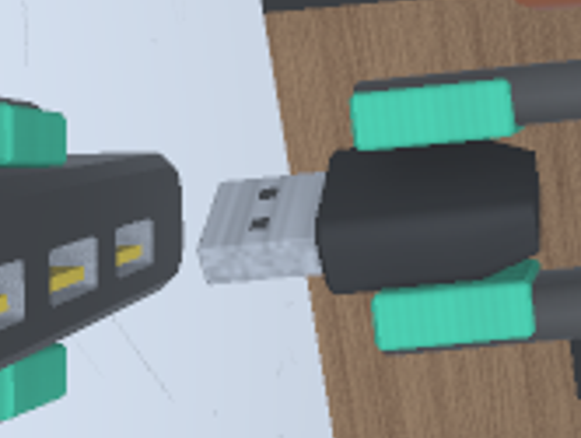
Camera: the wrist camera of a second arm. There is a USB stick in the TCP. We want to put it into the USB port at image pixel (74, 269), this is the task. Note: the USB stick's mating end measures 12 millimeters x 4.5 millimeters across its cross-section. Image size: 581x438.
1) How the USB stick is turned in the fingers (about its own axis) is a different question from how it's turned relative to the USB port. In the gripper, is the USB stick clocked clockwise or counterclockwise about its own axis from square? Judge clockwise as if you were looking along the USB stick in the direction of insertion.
counterclockwise

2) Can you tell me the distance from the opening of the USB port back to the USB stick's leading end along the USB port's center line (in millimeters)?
12 mm

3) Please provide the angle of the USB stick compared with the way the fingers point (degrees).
0°

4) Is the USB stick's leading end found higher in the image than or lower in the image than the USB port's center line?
higher

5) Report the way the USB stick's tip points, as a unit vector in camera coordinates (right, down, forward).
[-0.99, 0.10, 0.03]

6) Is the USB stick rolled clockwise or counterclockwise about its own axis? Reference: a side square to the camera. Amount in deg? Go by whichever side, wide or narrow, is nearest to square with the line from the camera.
counterclockwise, 34°

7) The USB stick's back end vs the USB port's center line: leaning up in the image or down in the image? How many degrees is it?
up, 5°

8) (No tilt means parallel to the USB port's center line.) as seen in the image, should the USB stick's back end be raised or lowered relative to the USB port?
it should be lowered.

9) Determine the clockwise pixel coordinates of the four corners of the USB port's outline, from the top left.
(49, 250), (95, 235), (97, 287), (51, 307)

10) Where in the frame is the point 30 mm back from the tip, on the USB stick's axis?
(509, 203)

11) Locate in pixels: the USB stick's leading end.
(213, 232)

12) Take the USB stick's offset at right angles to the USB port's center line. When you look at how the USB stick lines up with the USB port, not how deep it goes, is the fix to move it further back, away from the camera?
No

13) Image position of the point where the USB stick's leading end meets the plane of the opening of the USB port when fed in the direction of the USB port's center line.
(96, 233)

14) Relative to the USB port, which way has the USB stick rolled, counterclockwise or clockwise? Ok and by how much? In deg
counterclockwise, 30°

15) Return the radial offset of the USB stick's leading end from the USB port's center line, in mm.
7 mm
